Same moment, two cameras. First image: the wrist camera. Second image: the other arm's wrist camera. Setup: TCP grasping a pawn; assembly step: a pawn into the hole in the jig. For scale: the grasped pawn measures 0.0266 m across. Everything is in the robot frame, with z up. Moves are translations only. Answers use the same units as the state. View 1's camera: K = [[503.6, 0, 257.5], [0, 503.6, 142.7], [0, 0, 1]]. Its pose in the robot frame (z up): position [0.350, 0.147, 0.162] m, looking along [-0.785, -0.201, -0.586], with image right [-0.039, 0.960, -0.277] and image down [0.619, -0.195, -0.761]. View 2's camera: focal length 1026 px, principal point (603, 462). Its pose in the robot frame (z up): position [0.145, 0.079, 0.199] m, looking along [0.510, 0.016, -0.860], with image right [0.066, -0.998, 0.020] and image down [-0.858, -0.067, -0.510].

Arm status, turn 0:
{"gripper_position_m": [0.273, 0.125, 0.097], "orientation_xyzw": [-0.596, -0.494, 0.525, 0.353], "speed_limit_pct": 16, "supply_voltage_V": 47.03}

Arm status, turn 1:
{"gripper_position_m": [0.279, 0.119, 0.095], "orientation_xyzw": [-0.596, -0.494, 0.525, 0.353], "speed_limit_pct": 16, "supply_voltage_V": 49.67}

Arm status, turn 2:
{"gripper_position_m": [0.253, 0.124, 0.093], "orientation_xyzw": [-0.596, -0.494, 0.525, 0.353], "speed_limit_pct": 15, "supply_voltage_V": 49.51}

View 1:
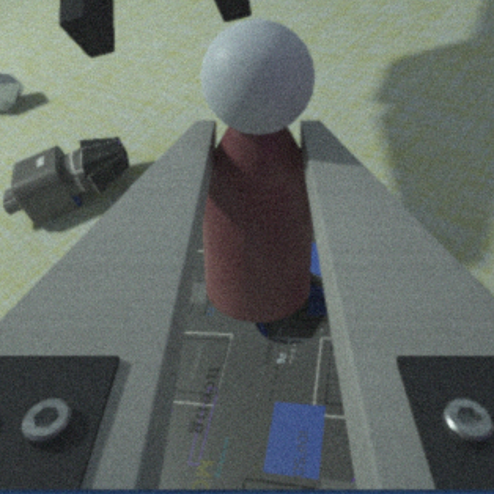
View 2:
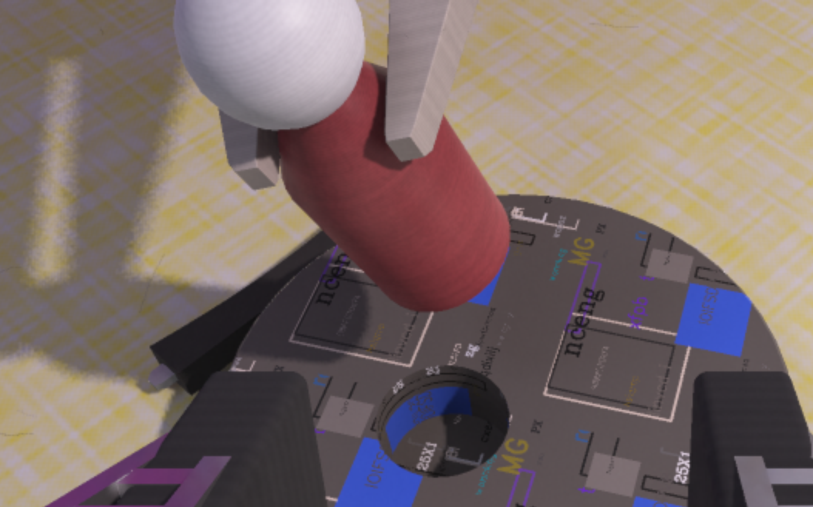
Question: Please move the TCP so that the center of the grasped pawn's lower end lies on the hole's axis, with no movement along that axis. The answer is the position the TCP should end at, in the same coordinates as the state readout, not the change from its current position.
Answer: [0.237, 0.125, 0.093]
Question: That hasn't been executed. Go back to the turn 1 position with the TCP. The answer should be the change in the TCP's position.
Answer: [0.026, -0.005, 0.002]
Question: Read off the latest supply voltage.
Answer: 49.51 V
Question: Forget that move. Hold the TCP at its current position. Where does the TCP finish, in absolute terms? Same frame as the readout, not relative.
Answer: [0.253, 0.124, 0.093]
